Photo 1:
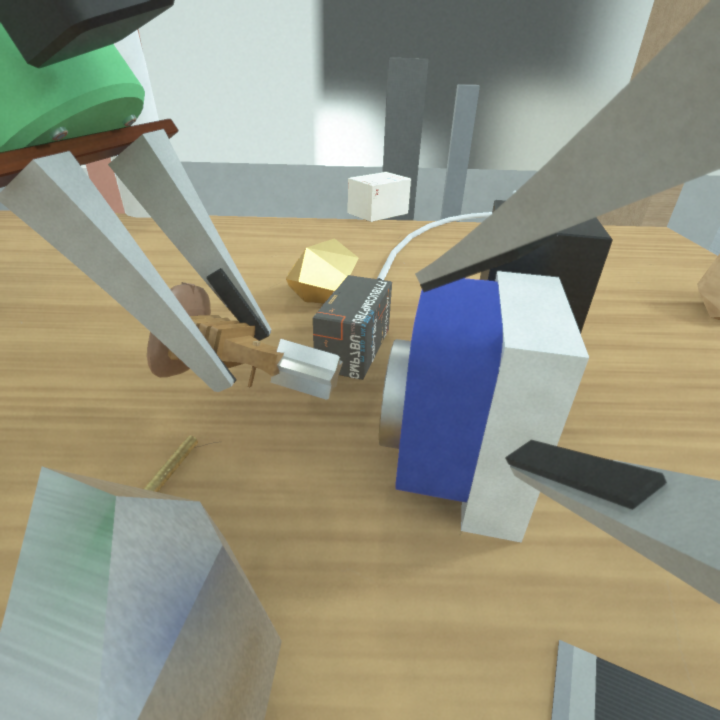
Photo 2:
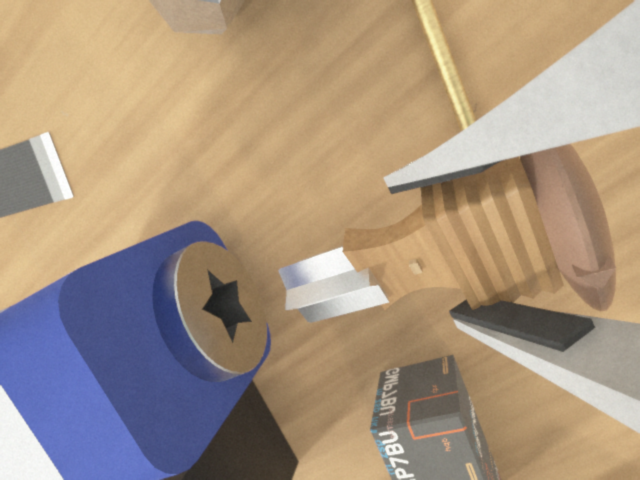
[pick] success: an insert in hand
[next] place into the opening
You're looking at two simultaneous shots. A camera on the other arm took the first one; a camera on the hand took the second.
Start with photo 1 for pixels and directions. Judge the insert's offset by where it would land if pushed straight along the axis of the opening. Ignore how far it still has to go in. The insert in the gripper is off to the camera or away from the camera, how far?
Away from the camera, 4 mm.
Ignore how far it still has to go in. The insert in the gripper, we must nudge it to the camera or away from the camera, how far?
To the camera, 4 mm.
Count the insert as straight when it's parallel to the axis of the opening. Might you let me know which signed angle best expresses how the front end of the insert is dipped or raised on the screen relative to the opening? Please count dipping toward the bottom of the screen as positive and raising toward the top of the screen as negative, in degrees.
+8°
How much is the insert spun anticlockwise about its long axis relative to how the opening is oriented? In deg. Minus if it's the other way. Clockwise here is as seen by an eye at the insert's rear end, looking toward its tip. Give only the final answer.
26
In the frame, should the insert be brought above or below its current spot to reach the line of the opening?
Below
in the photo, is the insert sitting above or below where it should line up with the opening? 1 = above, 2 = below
1
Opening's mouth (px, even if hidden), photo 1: (387, 392)
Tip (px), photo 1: (335, 377)
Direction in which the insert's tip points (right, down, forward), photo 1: [0.95, 0.28, -0.14]
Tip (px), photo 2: (296, 291)
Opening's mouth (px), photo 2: (227, 304)
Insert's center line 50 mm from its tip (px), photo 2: (479, 235)
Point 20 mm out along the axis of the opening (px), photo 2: (284, 278)
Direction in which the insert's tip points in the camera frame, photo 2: [-0.85, 0.31, 0.43]
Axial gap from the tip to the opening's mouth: 21 mm
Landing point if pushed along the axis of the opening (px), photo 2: (235, 317)
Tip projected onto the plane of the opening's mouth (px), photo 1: (389, 385)
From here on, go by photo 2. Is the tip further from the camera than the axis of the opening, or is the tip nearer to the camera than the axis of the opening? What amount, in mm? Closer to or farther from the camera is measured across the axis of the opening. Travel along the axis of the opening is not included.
Further, 1 mm
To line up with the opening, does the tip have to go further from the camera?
No
